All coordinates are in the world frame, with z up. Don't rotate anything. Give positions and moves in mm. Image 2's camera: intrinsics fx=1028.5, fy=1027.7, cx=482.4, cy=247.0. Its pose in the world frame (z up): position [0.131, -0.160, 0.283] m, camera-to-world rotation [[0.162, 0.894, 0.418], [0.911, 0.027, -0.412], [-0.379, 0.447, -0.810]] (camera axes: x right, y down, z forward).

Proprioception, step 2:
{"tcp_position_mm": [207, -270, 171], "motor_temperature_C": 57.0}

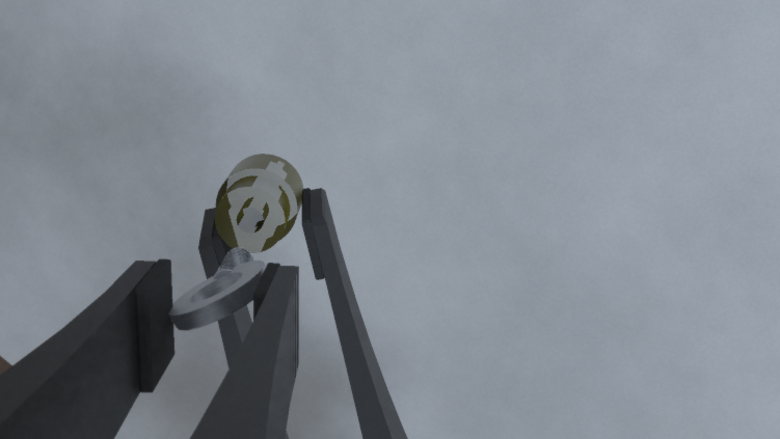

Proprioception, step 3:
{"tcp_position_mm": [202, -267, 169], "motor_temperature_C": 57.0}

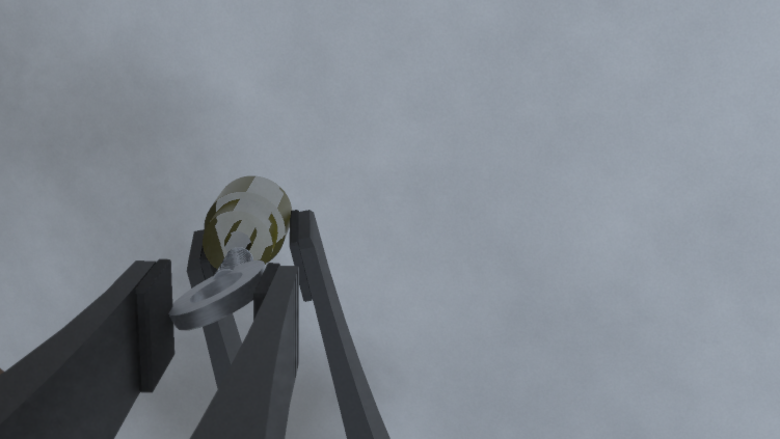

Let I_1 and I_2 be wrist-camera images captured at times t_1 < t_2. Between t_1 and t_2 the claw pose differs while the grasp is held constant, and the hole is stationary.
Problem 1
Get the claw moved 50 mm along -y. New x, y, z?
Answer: [202, -317, 169]

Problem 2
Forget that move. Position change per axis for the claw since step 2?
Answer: [-5, 3, -2]
